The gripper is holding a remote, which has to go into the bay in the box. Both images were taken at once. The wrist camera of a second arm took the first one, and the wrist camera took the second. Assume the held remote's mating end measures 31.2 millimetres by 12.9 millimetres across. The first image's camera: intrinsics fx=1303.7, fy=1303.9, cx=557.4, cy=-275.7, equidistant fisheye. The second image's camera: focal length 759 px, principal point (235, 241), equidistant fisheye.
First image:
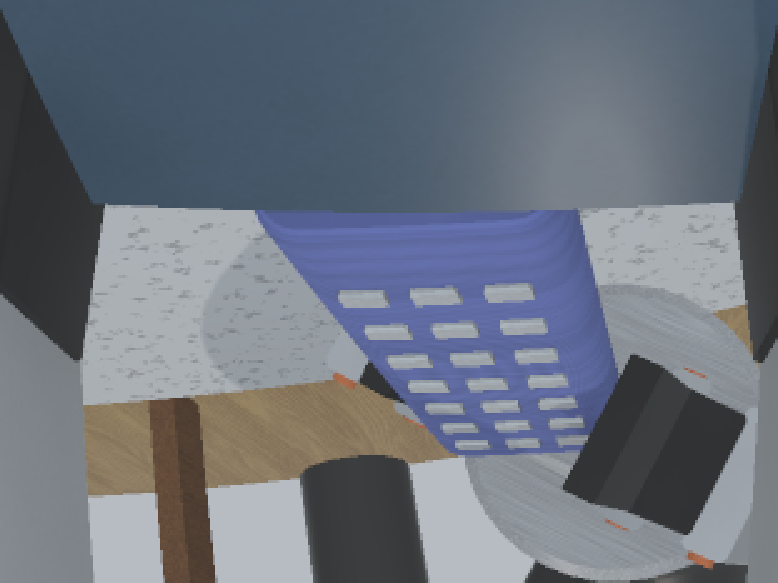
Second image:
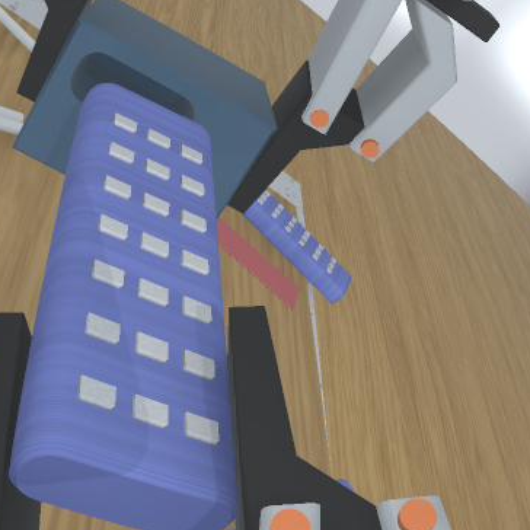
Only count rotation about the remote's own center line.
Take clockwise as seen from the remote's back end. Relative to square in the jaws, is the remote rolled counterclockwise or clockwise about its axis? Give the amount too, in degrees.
clockwise, 30.7 deg

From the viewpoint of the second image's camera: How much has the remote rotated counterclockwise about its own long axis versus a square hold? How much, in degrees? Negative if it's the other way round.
-30.7

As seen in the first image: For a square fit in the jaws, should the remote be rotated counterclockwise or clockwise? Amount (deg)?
clockwise, 30.7 deg
